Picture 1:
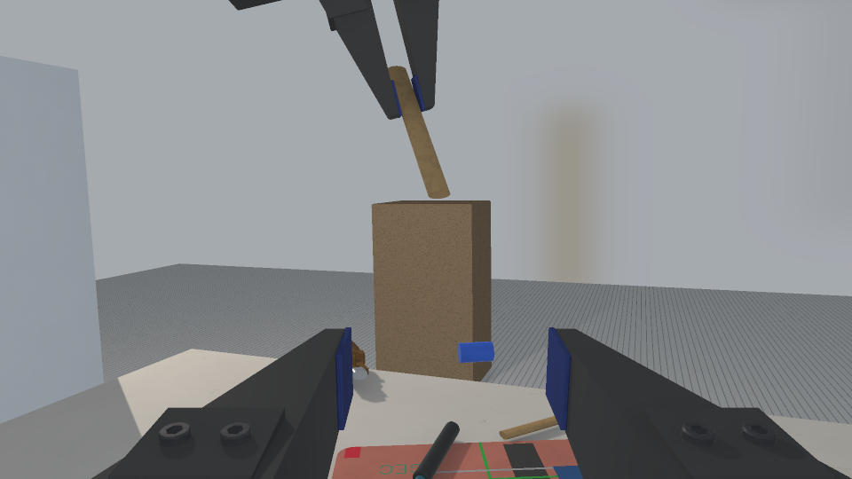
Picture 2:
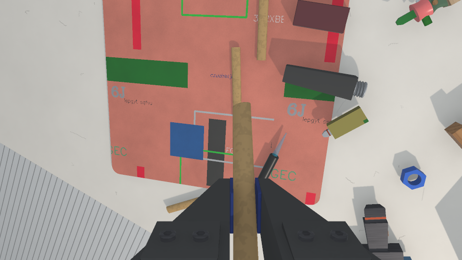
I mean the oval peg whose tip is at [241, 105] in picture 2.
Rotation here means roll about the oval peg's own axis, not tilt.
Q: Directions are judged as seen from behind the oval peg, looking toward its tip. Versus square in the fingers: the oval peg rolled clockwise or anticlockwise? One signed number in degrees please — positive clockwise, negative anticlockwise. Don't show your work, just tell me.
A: -21
